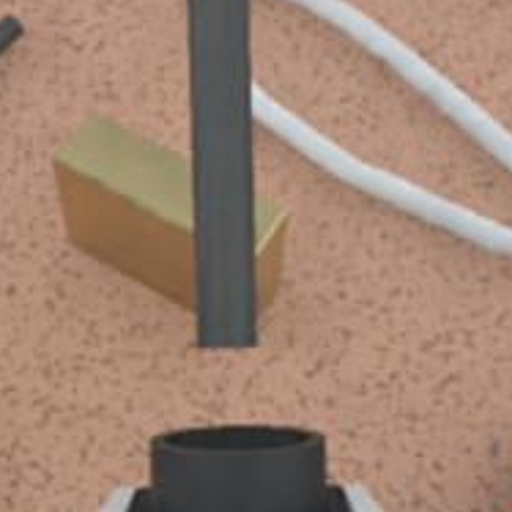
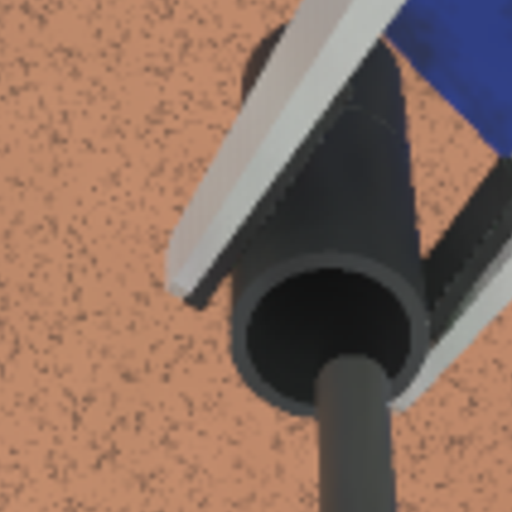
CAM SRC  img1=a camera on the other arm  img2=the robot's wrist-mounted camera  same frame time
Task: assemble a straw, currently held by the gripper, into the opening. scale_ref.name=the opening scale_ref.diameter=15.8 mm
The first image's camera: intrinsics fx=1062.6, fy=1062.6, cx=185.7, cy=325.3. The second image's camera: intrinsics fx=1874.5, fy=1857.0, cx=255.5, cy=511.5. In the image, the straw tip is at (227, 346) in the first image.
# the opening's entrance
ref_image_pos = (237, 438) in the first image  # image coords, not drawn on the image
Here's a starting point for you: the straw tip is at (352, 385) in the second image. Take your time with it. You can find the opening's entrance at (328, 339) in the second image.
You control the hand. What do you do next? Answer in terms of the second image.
It's lined up and straight, so slide it straight in.
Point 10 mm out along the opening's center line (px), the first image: (234, 345)
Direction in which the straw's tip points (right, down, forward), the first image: [0.03, 1.00, 0.06]
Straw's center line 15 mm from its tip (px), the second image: (357, 484)
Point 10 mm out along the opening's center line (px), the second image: (330, 398)
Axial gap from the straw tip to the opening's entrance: 10.1 mm
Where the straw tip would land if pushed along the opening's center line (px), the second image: (349, 326)
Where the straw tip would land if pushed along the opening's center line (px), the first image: (229, 441)
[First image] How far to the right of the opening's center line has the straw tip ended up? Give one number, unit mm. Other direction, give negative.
-0.8
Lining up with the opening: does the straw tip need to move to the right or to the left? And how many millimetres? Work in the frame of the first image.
Right, 0.8 mm
